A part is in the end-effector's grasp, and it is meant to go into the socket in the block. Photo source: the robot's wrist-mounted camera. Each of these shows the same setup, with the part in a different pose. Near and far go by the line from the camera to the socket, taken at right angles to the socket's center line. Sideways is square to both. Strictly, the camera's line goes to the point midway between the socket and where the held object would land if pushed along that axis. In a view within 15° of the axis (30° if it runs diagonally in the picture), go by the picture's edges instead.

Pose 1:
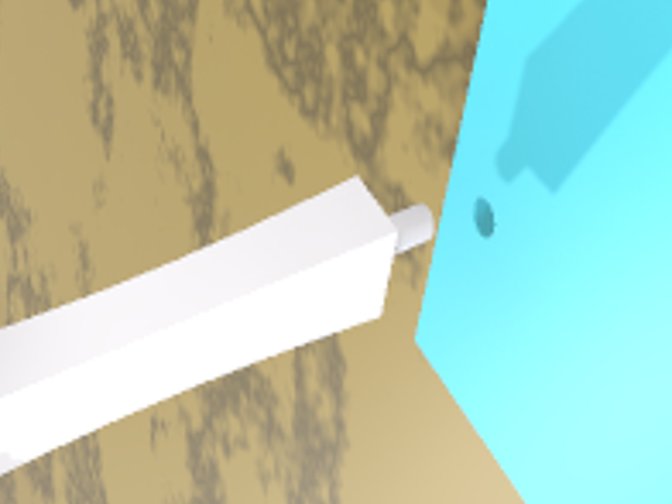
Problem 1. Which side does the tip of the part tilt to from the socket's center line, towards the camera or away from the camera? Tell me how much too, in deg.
0°
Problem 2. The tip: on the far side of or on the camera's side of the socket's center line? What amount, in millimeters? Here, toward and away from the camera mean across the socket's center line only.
far side, 0.9 mm
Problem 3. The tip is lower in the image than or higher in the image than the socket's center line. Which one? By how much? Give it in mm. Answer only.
higher, 2.2 mm
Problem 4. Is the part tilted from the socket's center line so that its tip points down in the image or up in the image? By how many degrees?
0°
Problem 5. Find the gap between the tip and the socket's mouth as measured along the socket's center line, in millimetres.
6.0 mm

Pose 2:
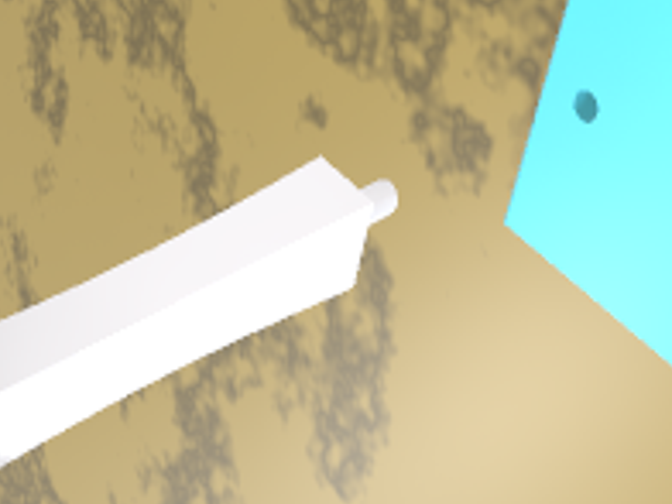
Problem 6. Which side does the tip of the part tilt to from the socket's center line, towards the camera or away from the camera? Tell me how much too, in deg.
0°
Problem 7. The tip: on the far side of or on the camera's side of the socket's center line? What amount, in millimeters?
far side, 2.6 mm
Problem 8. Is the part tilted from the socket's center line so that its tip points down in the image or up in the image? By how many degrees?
up, 1°
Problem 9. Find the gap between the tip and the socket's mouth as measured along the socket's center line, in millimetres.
29.1 mm

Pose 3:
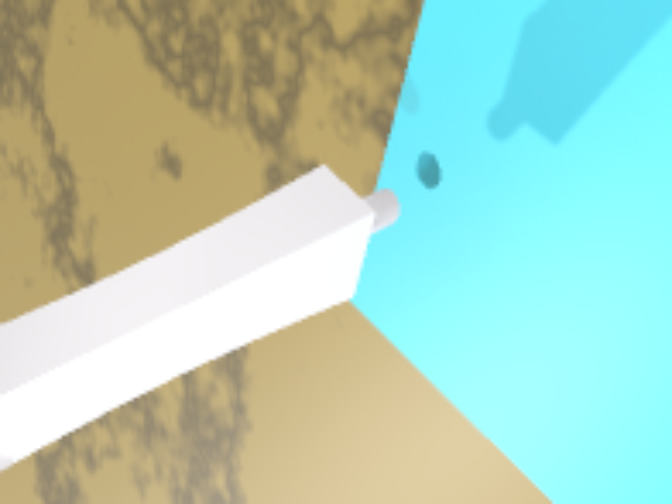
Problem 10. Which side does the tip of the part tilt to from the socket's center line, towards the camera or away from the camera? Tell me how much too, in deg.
0°
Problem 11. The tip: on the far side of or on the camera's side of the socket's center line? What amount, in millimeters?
camera's side, 3.3 mm
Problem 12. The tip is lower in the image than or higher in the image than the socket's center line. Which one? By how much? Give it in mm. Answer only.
lower, 1.8 mm
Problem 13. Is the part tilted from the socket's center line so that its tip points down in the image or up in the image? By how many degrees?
0°
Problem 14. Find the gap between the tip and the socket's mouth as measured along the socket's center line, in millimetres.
8.1 mm

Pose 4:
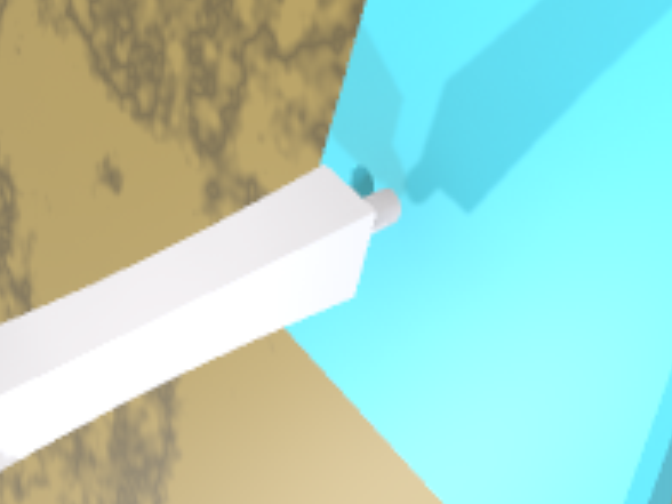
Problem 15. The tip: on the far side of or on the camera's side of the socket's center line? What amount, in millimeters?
camera's side, 7.0 mm
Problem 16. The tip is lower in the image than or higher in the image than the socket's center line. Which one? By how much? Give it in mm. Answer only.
lower, 3.5 mm
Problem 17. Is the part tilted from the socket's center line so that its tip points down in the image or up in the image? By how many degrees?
up, 2°
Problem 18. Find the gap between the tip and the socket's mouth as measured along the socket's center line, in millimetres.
1.9 mm

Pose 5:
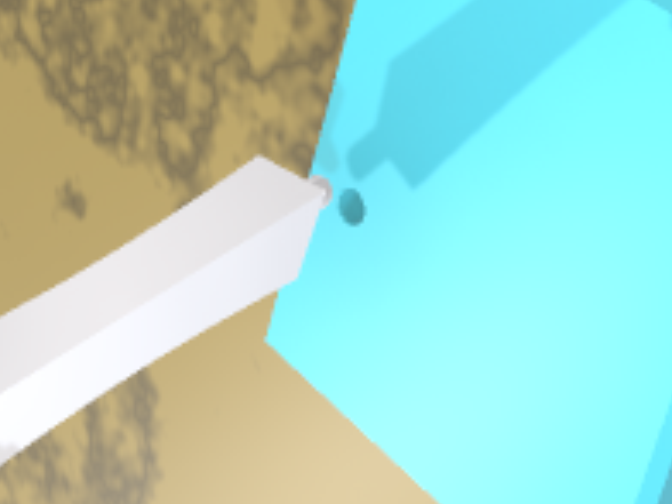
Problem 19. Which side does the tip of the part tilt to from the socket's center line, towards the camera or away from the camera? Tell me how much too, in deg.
away, 11°
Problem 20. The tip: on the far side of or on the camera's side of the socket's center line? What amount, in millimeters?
far side, 0.5 mm
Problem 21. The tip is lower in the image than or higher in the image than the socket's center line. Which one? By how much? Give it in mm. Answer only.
higher, 3.3 mm
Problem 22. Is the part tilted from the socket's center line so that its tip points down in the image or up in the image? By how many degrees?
up, 6°
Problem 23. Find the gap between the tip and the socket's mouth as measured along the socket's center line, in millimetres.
2.6 mm

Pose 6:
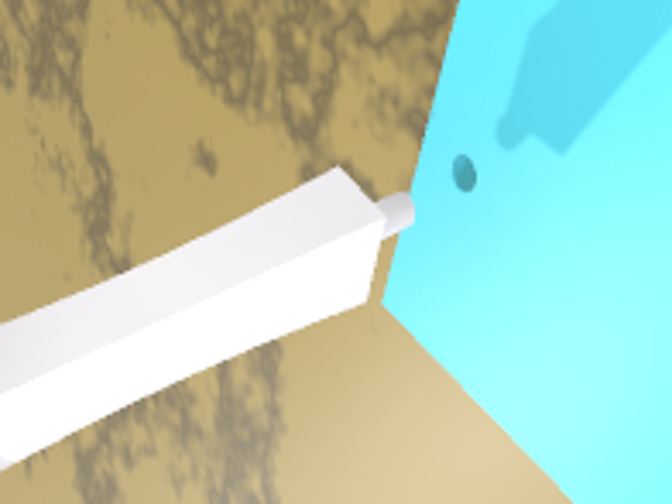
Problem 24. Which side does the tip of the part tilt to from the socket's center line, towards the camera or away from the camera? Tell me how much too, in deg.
towards, 2°
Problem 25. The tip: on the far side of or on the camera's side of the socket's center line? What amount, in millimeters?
far side, 0.8 mm
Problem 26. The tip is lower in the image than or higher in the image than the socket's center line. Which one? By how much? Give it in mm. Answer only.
lower, 0.8 mm
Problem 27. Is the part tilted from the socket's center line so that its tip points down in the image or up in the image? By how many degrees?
down, 1°
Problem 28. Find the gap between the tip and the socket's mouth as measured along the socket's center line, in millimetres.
7.5 mm

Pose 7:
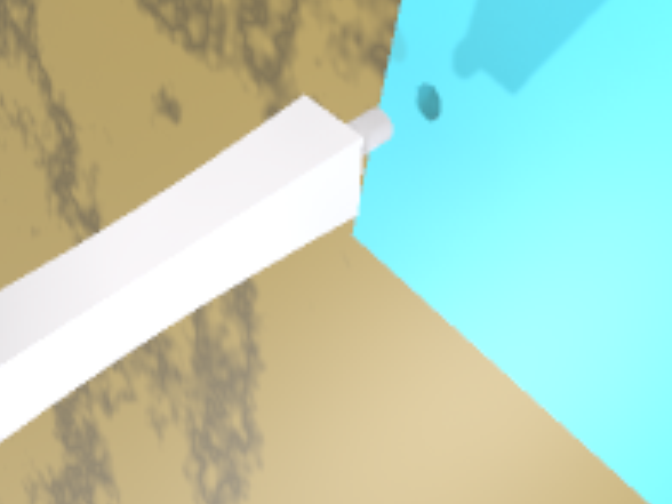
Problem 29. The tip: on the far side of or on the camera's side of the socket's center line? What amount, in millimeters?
0.0 mm
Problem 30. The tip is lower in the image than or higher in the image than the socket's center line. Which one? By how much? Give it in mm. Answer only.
0.0 mm
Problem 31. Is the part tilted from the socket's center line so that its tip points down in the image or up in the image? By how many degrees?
up, 8°
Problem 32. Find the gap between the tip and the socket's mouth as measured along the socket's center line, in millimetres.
6.1 mm
